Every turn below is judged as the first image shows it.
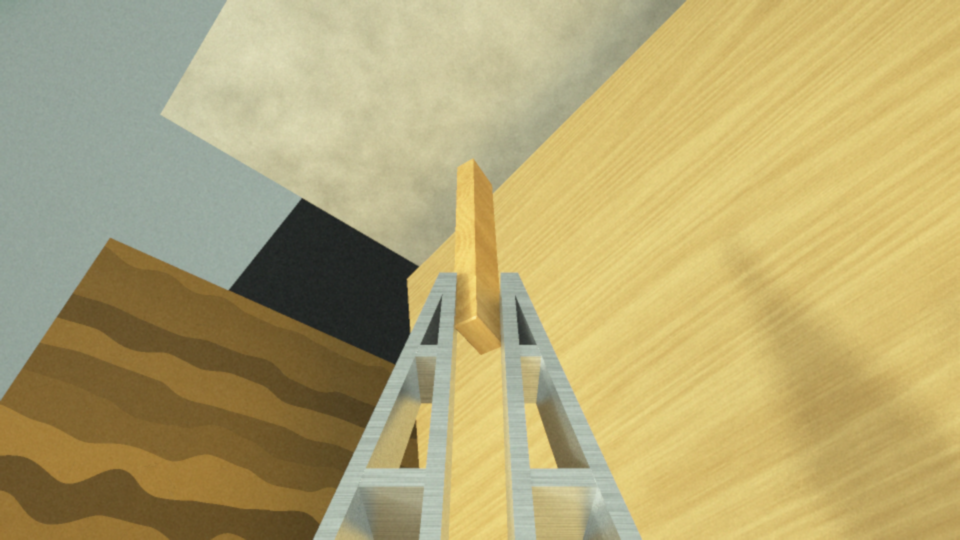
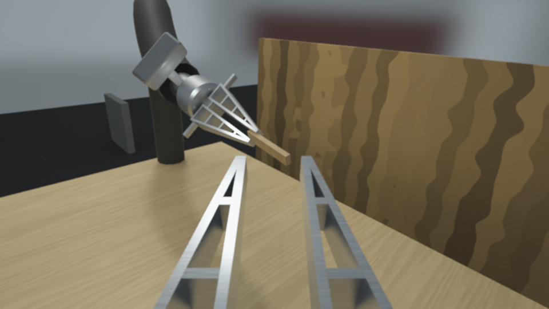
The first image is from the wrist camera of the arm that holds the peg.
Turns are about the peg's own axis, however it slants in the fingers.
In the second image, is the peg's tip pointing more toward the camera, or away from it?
Toward
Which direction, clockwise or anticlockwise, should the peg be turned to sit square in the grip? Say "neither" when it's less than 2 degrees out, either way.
Clockwise
